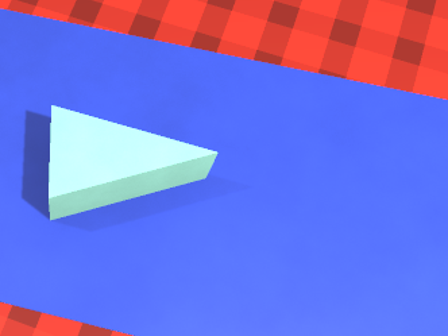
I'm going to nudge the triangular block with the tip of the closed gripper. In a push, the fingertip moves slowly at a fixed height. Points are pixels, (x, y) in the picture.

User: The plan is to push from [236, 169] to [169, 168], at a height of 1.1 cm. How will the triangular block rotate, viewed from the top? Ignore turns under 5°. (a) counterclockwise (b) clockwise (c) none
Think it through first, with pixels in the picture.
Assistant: In the picture, it goes mostly left.
The center of mass is at [104, 164]. Projected to the push's height, it's at [103, 168].
The push's line passes through the center of mass.
Pushing left, through the center of mass, slides it with almost no turn.
Answer: c
